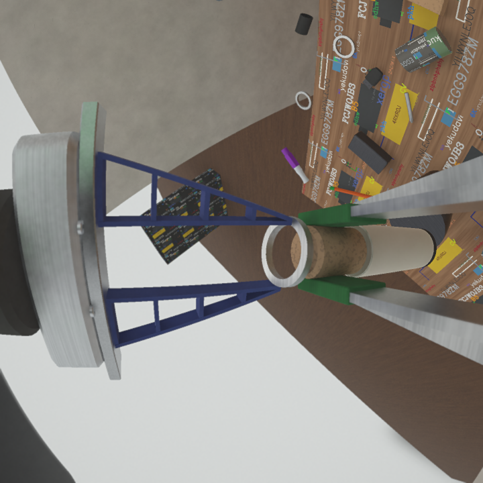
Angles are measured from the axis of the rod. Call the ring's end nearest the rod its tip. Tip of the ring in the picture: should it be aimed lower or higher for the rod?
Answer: higher
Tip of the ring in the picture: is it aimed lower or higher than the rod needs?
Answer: lower
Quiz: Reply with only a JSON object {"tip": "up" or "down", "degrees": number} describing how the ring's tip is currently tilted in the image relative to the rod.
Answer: {"tip": "down", "degrees": 4}
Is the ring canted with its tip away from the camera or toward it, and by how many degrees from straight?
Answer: Tip away from the camera, 7°
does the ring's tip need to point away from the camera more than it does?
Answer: no
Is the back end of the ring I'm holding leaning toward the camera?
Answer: Yes.
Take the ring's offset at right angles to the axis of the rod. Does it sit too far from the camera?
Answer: Yes.
